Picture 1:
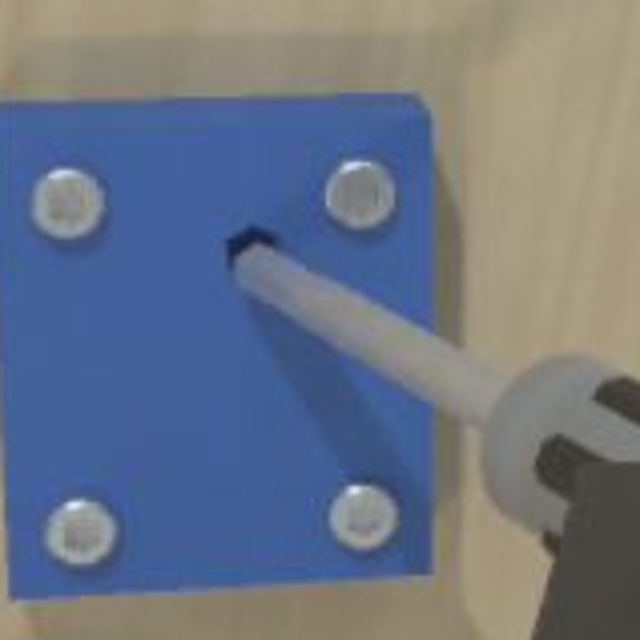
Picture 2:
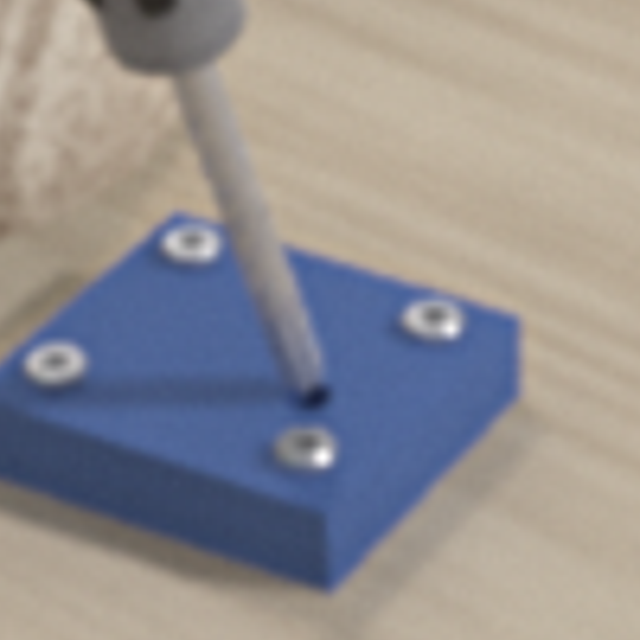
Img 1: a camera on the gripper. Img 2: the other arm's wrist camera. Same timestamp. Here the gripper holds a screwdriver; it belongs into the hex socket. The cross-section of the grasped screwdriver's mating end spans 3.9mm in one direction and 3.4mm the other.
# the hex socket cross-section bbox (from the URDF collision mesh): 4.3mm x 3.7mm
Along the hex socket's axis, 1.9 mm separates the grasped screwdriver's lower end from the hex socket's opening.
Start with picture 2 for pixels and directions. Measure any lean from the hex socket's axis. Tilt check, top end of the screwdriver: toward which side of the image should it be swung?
Right
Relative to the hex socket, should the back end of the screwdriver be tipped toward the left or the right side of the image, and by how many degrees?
Toward the right side, 11 degrees
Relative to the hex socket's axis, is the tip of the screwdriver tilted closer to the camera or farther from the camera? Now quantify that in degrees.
16 deg farther
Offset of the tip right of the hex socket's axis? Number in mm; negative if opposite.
-0.4
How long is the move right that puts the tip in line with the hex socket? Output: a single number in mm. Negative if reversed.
0.4
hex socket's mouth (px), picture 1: (254, 254)
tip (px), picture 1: (256, 267)
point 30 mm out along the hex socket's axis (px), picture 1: (296, 378)
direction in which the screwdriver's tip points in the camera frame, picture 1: [-0.53, -0.27, 0.80]
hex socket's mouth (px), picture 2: (308, 395)
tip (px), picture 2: (302, 375)
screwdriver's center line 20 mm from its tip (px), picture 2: (248, 226)
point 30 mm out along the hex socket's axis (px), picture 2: (291, 91)
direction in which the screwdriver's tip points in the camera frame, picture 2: [0.18, 0.64, 0.75]
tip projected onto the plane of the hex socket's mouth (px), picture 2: (304, 393)
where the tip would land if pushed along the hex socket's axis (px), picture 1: (254, 260)
